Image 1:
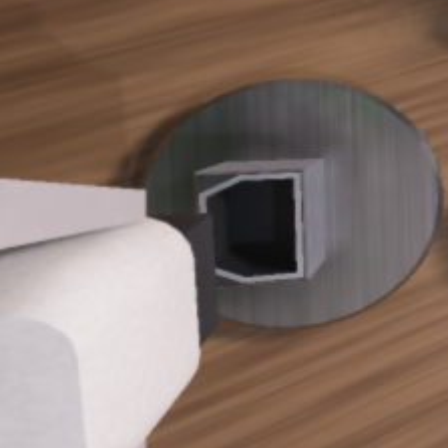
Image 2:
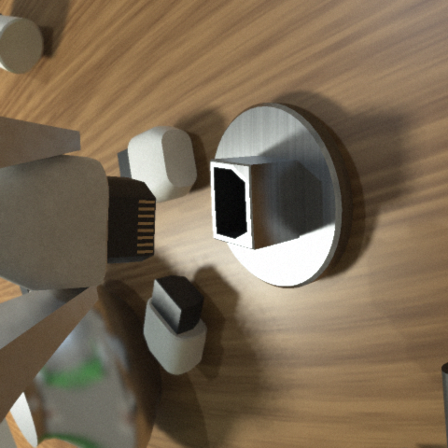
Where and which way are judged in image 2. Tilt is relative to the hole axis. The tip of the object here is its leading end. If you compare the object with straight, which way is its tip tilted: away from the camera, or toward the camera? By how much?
Away from the camera, 3 degrees
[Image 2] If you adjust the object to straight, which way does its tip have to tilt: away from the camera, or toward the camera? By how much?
Toward the camera, 3 degrees
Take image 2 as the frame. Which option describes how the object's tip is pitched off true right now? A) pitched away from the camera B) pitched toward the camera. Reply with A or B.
A
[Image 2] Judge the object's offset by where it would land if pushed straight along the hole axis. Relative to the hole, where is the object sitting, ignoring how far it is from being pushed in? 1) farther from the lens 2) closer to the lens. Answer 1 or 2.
2
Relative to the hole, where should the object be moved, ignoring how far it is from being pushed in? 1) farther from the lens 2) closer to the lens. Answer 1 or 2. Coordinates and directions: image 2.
1
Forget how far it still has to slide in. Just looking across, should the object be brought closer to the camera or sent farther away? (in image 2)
farther away
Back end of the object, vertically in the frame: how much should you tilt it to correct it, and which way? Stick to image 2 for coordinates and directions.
6°, down
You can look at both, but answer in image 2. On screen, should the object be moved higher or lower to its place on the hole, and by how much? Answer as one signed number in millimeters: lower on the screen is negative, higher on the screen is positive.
+0.6 mm
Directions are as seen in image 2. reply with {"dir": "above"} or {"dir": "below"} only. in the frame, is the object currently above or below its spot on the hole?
{"dir": "below"}
